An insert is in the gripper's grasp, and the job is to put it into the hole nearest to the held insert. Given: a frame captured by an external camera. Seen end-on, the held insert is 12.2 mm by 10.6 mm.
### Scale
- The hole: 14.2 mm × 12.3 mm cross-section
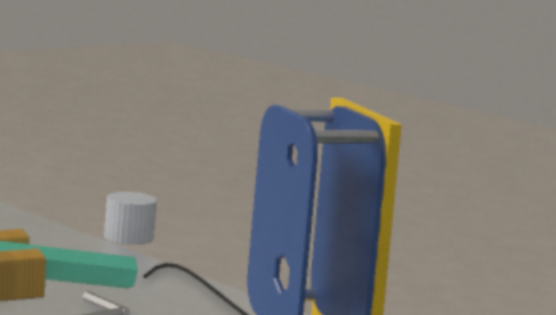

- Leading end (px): [131, 272]
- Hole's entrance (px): [281, 273]
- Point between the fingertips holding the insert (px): [33, 262]
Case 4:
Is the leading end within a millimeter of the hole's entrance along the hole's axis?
No
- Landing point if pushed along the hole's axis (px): [281, 269]
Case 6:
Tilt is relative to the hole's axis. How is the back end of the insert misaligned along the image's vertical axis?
Tilted up
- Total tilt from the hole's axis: 7°
